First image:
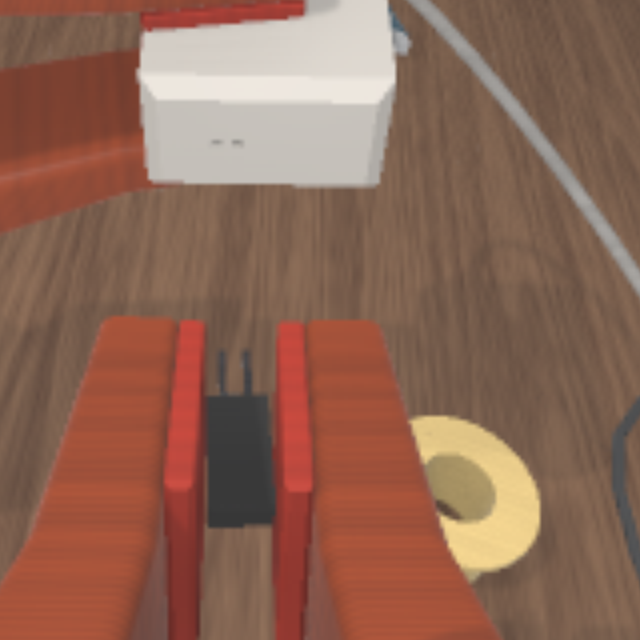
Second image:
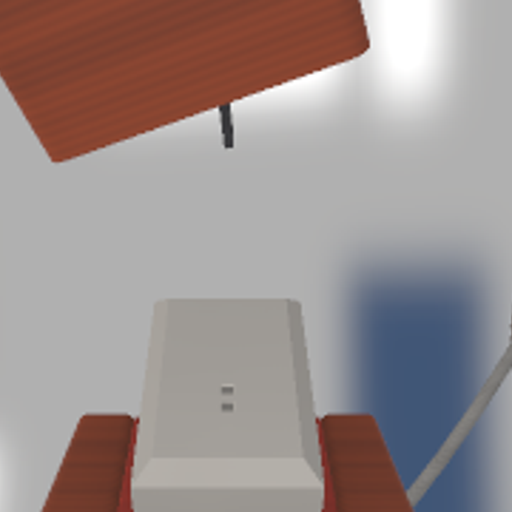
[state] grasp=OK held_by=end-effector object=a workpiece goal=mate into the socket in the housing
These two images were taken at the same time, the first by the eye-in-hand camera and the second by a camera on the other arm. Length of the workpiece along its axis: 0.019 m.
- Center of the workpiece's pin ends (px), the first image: (233, 352)
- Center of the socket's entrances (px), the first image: (226, 144)
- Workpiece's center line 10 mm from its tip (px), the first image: (238, 436)
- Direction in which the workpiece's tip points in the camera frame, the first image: [-0.05, -0.66, 0.75]
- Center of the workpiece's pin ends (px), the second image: (229, 140)
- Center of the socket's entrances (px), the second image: (227, 397)
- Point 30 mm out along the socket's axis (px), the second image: (227, 138)
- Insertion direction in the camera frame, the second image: [0.00, 0.78, 0.62]
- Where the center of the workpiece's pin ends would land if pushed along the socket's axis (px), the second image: (228, 388)
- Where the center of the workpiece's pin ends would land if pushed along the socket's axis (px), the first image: (238, 145)
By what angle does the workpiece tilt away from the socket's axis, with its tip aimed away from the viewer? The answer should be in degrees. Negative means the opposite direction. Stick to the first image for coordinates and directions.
+7
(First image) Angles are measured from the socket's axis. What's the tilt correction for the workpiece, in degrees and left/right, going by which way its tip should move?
4° right
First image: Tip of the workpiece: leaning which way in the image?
Left
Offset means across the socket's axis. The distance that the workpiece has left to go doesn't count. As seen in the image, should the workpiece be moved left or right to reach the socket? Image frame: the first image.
Left
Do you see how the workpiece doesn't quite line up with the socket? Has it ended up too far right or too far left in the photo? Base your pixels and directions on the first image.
It's ended up too far right.
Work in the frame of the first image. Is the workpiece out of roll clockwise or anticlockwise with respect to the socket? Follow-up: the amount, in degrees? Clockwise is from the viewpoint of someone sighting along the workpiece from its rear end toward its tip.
Hard to tell from this view: somewhere between 13° clockwise and 18° anticlockwise. A closer look or another angle would help.
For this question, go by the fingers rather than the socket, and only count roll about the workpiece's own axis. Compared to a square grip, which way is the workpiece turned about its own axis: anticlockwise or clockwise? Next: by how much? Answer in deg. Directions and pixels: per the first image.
Can't tell exactly from this view: somewhere between 4° clockwise and 27° anticlockwise. I'd look again from closer, or from another side.
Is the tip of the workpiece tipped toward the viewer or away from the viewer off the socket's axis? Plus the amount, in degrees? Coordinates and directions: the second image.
Hard to tell from this view: somewhere between 26° toward and 5° away. A closer look or another angle would help.
